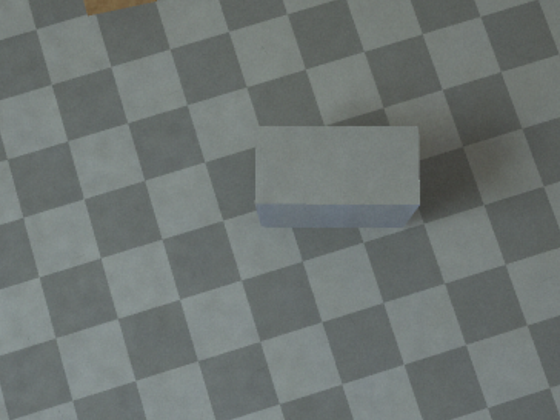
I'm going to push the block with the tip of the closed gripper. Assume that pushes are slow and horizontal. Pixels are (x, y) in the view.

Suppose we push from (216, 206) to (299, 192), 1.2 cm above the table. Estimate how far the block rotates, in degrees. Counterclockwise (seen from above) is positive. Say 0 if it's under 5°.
0
